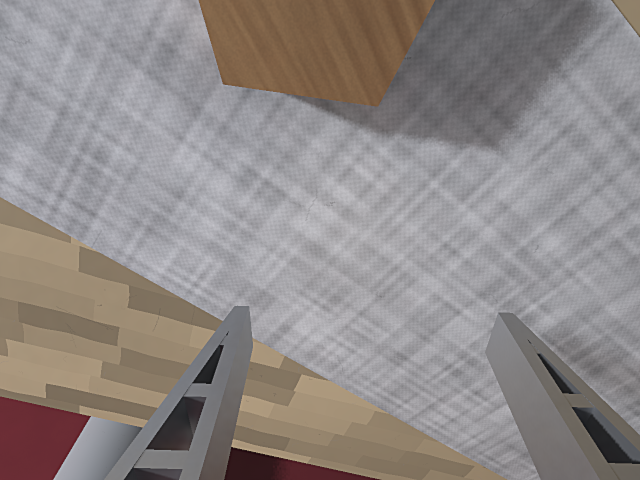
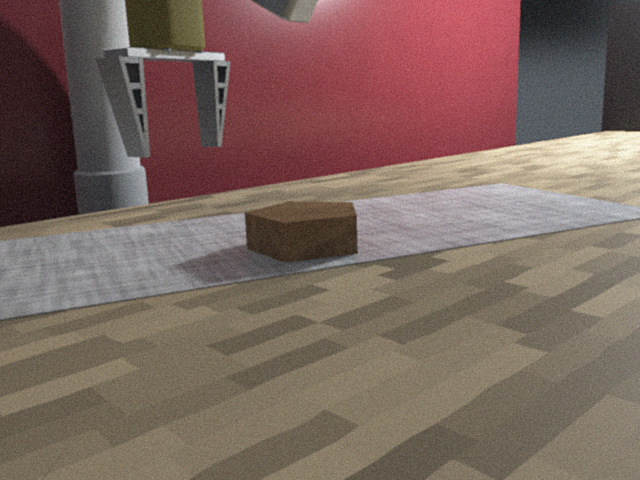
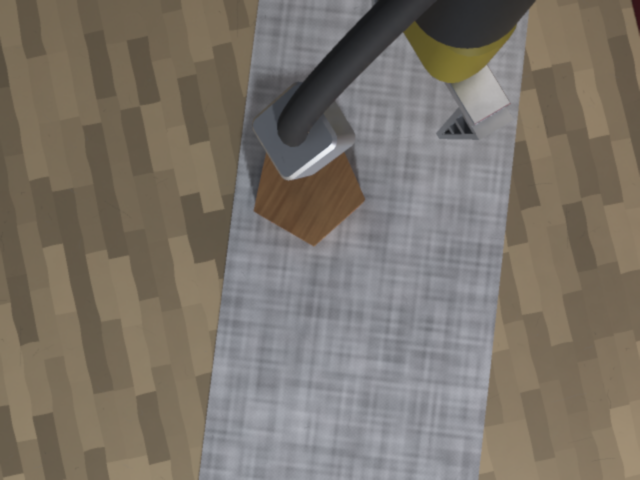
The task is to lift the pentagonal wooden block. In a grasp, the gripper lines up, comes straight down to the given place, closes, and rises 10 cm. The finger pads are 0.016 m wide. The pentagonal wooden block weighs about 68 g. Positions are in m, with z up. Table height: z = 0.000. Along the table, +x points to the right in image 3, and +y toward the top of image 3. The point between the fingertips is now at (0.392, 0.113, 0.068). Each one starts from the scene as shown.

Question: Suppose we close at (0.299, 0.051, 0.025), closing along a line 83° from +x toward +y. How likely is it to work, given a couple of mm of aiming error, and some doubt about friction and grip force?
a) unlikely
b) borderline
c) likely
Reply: b

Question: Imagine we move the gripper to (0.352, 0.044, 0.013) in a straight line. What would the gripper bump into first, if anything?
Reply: The pentagonal wooden block

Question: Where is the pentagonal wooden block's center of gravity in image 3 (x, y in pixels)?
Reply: (308, 189)

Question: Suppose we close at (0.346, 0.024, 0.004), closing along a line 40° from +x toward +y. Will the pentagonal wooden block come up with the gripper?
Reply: Yes

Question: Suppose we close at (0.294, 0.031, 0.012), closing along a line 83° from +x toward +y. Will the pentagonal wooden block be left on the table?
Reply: Yes.

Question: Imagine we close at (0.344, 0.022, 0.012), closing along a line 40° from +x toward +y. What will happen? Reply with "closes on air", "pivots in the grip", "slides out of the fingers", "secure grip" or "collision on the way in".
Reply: secure grip

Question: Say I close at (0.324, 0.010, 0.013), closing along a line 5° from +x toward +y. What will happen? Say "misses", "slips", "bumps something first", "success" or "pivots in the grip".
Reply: slips

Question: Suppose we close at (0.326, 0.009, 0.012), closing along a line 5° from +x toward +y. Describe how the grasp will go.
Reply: A finger catches its edge, and pushes it aside.

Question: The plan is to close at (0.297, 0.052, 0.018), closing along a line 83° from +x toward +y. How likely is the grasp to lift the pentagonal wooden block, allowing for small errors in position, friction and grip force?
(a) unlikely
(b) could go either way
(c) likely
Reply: c

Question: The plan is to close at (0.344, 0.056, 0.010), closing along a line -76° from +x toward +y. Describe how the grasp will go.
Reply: It's held firmly, and lifts cleanly.

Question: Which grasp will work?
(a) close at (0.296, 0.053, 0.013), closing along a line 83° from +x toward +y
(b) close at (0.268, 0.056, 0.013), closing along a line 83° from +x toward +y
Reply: (a)

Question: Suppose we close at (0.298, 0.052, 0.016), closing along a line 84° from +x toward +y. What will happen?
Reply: It's held firmly, and lifts cleanly.
